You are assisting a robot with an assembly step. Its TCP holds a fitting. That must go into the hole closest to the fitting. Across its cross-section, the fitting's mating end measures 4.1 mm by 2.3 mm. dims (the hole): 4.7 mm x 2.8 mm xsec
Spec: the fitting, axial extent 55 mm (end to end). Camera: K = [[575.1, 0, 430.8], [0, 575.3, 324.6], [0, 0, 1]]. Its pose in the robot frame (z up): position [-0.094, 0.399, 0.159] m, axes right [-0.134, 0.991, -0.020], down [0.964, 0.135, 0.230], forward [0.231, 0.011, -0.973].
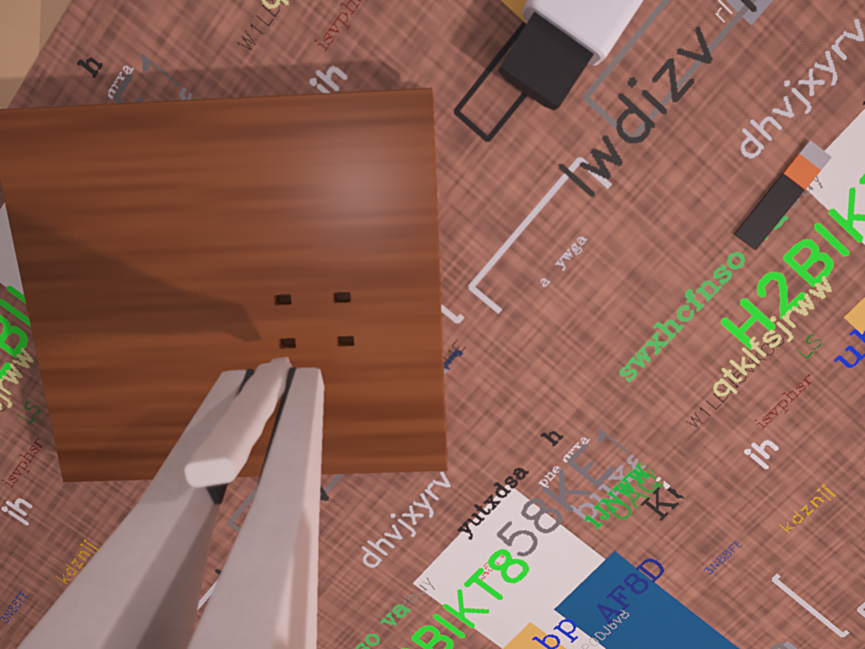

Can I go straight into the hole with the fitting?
No. Swing the fitting's back end 4° to the left, pivoting on its tip. Roll it 6° clockwise, as seen from its back end. Move the fitting 2.9 mm toward the top of the picture. Then slide it straight in.

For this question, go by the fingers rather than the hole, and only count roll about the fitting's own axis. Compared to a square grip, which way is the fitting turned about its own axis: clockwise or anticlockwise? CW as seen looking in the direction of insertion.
anticlockwise

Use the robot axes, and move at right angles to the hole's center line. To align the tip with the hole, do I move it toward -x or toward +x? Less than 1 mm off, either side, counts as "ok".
-x

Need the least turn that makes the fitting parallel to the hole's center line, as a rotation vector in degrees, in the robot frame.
[4, -1, 0]

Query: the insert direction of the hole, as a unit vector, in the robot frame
[0.00, 0.00, -1.00]
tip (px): (281,361)
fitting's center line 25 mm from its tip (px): (256,399)
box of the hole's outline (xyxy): [277, 337, 296, 348]
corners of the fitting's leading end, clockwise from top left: (272,358), (288,356), (290,364), (274,367)
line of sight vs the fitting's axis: 22°
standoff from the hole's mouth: 7.4 mm
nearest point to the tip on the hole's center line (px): (279,350)
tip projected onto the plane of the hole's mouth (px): (288,353)
